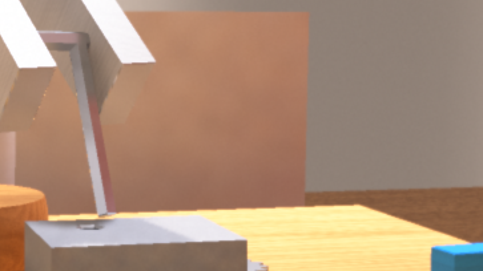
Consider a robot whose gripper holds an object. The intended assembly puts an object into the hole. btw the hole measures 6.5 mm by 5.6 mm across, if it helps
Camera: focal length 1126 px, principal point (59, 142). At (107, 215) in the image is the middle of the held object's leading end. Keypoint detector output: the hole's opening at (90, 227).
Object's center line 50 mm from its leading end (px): (76, 41)
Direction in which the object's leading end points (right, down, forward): [0.16, 0.96, -0.23]
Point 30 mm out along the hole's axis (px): (90, 111)
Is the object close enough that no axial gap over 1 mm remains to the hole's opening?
Yes
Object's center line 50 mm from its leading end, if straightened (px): (108, 29)
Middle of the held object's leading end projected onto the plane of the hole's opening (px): (107, 219)
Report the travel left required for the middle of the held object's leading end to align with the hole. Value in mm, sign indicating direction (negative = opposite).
4.5
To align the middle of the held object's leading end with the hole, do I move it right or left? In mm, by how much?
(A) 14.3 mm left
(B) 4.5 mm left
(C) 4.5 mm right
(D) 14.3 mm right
B
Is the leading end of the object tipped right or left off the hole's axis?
Right
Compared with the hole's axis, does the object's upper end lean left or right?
Left
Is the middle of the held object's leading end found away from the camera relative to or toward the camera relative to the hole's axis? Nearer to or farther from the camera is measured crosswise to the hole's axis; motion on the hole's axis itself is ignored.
Away
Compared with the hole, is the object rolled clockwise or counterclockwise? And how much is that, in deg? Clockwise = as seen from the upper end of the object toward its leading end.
Unclear from this view: probably between 6° counterclockwise and 35° counterclockwise. I'd look again from closer, or from another side.
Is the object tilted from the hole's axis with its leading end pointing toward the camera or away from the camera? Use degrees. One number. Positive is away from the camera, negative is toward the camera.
-19
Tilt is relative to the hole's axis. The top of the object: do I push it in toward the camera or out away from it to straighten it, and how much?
In toward the camera, 19 degrees
